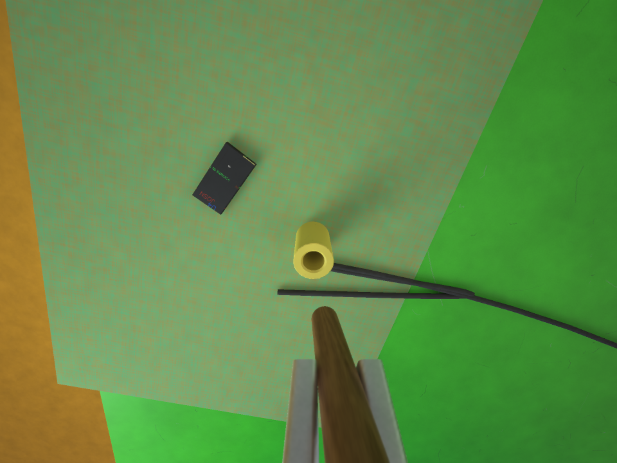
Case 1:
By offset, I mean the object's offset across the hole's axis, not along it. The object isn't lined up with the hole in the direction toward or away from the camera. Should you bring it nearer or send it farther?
Nearer

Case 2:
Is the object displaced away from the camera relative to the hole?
Yes

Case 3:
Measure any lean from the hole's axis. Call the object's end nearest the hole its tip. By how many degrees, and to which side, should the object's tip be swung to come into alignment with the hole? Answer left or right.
3 degrees, right

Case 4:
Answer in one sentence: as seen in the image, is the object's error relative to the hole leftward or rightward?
Its error is rightward.

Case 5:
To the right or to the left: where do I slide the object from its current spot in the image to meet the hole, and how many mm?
To the left, 4.5 mm

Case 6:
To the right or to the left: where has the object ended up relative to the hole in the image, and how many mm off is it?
To the right, 4.5 mm

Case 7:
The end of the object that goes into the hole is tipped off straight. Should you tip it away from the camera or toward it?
toward

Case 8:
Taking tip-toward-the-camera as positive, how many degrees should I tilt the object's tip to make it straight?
18 degrees

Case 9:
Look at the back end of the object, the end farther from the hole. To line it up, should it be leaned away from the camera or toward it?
Away
